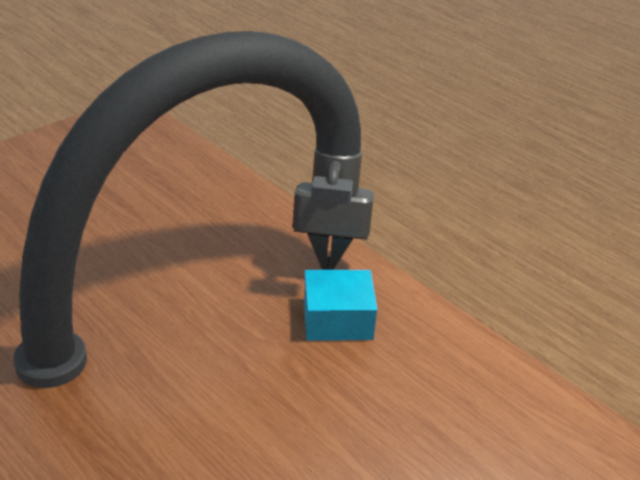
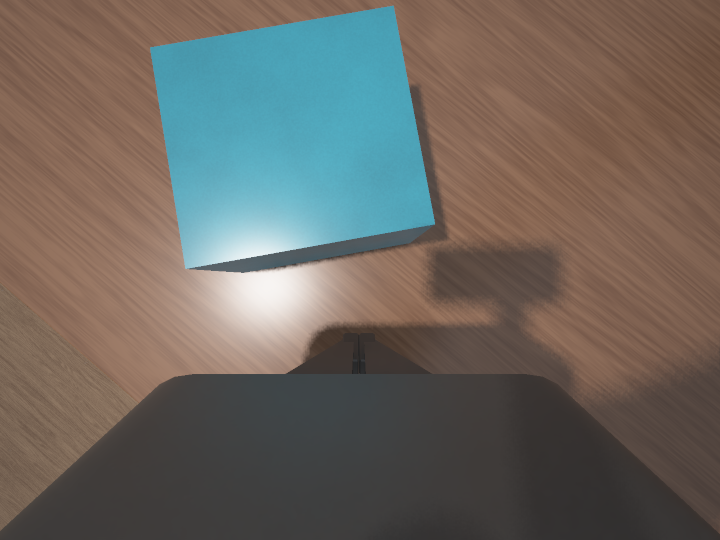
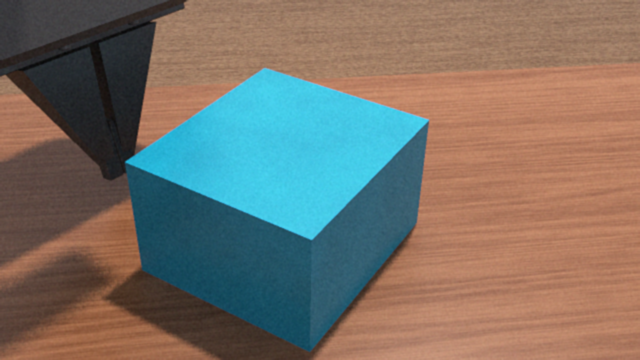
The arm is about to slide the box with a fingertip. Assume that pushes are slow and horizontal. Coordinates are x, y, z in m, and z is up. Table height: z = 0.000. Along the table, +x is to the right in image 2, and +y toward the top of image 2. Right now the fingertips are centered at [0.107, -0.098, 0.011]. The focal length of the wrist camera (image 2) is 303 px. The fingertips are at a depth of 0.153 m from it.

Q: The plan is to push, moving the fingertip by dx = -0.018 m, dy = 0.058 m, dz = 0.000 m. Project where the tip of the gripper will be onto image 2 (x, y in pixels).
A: [324, 224]

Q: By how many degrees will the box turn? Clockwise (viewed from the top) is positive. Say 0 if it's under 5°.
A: 0
